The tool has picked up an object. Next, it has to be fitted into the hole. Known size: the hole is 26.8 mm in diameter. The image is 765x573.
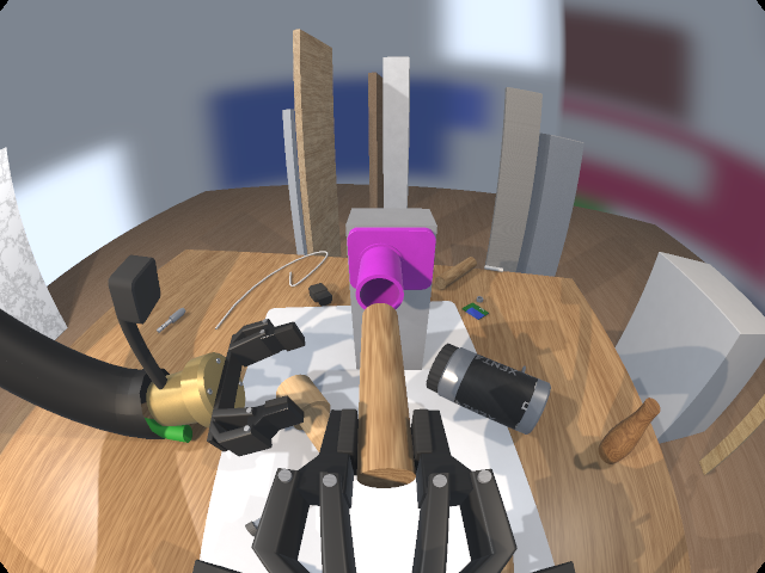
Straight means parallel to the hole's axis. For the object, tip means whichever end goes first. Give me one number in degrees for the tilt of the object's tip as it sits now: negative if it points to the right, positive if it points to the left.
+2°
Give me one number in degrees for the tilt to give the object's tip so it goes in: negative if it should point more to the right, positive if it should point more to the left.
-2°
